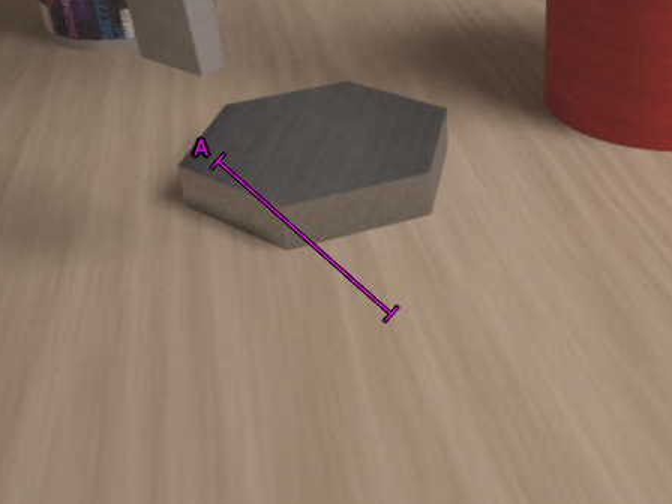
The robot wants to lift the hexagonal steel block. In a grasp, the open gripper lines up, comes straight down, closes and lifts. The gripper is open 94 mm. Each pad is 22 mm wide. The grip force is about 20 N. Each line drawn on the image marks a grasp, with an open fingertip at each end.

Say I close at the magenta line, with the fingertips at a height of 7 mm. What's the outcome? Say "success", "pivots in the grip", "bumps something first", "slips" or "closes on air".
bumps something first
